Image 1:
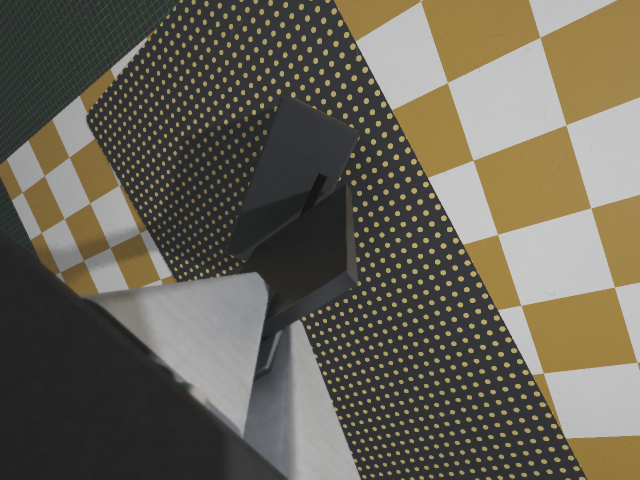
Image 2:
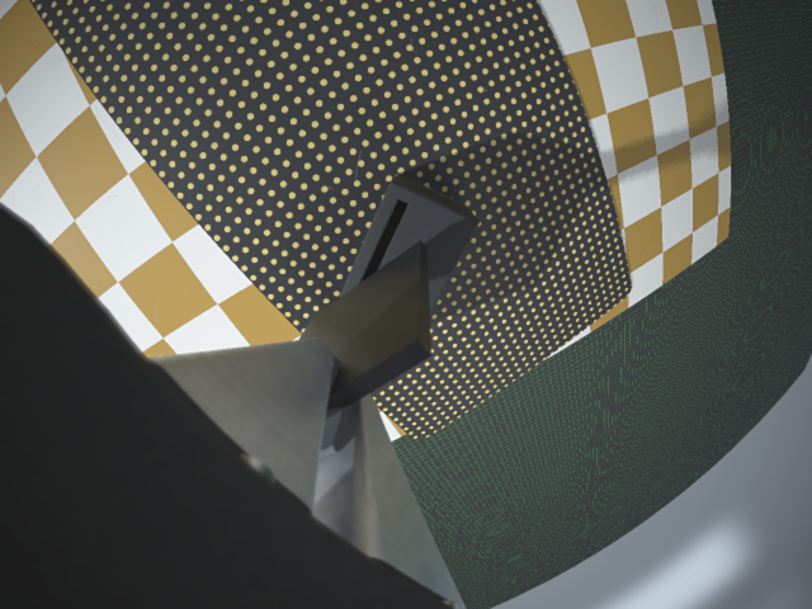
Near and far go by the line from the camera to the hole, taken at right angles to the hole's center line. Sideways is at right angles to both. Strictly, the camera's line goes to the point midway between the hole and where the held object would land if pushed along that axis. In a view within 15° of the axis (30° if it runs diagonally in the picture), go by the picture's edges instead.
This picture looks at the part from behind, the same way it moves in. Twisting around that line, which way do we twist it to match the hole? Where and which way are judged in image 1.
Counterclockwise.
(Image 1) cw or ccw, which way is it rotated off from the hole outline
cw
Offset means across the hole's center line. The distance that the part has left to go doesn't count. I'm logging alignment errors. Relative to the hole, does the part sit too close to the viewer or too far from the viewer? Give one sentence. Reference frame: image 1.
It sits too close to the viewer.
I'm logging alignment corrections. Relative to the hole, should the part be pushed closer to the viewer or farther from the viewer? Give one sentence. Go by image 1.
It should be pushed farther from the viewer.
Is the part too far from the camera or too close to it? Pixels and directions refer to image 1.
Too close to the camera, by 7 mm.
